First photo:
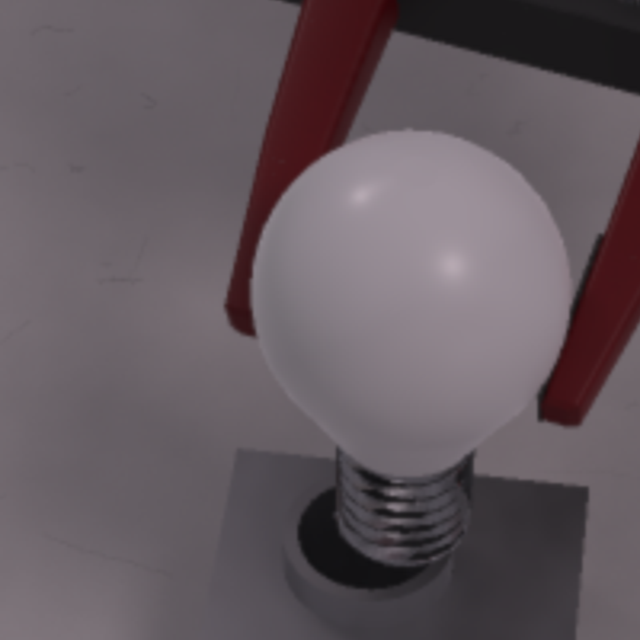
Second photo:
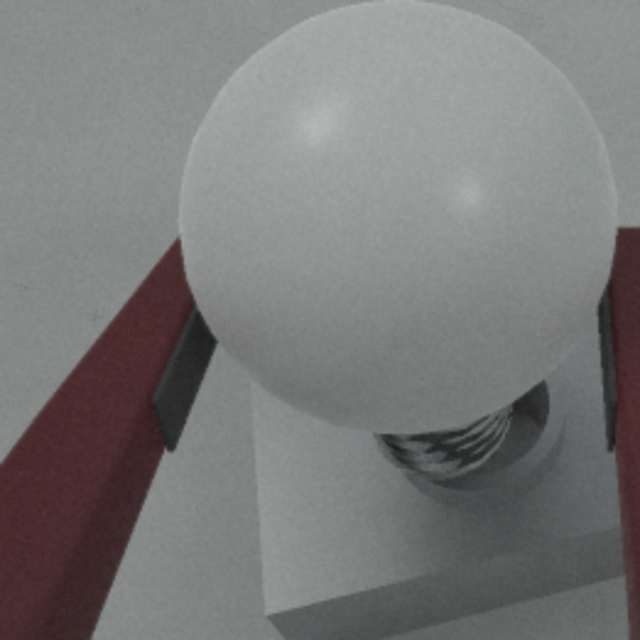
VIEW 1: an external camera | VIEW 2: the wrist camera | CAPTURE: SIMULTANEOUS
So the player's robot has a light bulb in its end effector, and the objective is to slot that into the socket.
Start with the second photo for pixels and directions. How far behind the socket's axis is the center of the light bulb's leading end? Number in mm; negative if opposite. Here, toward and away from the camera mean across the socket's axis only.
-2.1
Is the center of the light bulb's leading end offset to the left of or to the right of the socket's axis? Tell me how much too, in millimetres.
6.2 mm left
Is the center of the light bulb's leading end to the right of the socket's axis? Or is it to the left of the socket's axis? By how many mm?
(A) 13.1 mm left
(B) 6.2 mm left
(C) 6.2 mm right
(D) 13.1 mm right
B
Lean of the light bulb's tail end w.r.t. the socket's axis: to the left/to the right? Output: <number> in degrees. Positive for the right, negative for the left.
1
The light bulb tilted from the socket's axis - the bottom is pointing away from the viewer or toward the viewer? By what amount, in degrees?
1° away
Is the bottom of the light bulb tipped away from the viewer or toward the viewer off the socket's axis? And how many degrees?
1° away
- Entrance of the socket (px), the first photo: [368, 533]
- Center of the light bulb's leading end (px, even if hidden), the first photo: [402, 518]
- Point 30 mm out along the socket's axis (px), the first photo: [372, 428]
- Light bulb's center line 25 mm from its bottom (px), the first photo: [406, 427]
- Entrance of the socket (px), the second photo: [475, 403]
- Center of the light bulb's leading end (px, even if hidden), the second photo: [441, 412]
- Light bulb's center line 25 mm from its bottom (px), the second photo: [428, 343]
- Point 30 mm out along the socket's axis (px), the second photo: [461, 316]
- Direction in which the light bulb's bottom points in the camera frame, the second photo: [0.00, 0.61, 0.79]
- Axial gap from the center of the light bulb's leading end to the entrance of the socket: 3.3 mm
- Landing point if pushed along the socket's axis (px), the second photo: [443, 421]
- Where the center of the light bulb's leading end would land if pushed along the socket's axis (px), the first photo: [402, 529]
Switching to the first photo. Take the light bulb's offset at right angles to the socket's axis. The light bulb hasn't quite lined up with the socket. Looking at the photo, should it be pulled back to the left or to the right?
It should be pulled back to the left.
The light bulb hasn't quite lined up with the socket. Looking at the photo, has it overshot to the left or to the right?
It has overshot to the right.
